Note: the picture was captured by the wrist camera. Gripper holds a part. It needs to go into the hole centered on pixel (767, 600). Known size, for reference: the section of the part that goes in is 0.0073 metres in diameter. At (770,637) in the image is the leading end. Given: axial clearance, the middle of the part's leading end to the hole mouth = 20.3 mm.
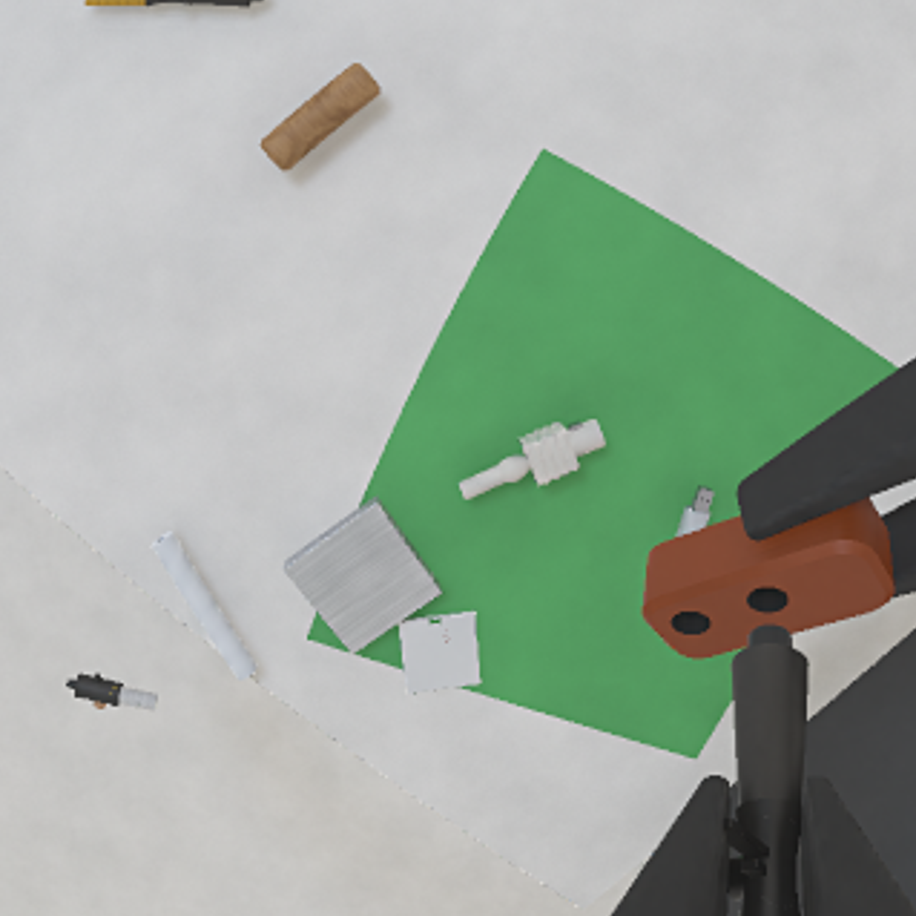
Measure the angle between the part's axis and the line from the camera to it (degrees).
54°
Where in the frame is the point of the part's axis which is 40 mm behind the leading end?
(770,864)
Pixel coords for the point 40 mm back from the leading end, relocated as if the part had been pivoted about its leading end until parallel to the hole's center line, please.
(770,864)
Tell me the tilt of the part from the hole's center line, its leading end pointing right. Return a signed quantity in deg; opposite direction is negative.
0
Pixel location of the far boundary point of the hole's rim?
(767,612)
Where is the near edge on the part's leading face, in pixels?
(770,623)
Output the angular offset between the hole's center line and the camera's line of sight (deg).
52°
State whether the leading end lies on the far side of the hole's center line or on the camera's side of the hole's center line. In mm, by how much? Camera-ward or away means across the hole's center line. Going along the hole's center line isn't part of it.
camera's side, 15.9 mm
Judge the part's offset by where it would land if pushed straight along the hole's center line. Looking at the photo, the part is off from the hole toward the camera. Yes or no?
Yes
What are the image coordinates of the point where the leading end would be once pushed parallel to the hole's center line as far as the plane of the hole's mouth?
(769,545)
